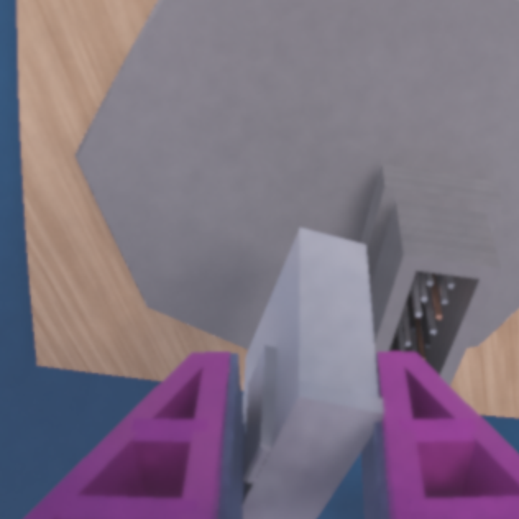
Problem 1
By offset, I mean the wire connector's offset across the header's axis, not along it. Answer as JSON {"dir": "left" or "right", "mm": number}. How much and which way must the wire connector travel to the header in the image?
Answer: {"dir": "right", "mm": 16.2}
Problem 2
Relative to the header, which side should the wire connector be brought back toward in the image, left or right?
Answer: Right
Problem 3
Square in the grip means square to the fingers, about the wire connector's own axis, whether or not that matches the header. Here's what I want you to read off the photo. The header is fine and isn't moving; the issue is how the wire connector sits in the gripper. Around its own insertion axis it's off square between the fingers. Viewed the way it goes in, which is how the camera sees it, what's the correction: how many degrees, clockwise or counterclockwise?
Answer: 18 degrees counterclockwise
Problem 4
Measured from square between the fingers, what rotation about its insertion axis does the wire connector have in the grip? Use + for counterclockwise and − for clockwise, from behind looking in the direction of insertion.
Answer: -18°
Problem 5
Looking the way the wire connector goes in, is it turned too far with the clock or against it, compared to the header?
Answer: With it
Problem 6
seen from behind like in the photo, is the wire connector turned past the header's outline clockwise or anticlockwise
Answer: clockwise
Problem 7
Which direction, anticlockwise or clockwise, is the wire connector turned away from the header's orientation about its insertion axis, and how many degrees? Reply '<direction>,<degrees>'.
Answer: clockwise,9
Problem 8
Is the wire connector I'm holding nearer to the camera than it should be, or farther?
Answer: It's nearer than it should be.
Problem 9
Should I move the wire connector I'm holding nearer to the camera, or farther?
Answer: I should move it farther.
